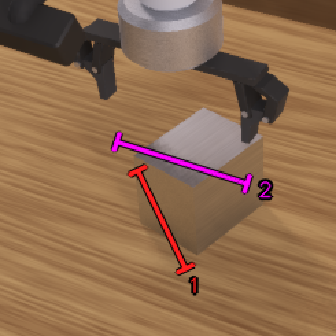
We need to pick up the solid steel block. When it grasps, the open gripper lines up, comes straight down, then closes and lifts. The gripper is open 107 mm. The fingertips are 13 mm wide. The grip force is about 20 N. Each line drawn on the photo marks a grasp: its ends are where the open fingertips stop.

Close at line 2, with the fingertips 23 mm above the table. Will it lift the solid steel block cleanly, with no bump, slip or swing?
No
